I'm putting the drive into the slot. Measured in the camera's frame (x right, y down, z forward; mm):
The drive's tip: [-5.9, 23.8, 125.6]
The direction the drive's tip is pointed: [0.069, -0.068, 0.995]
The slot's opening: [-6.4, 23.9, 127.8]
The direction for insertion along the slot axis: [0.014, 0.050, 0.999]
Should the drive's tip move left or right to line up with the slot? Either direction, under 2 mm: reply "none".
none
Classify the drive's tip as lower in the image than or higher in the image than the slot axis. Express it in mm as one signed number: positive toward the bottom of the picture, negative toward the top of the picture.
0.0
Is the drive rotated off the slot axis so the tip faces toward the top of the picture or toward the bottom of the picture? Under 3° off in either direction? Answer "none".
Up
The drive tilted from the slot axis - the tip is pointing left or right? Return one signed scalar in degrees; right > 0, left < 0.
3
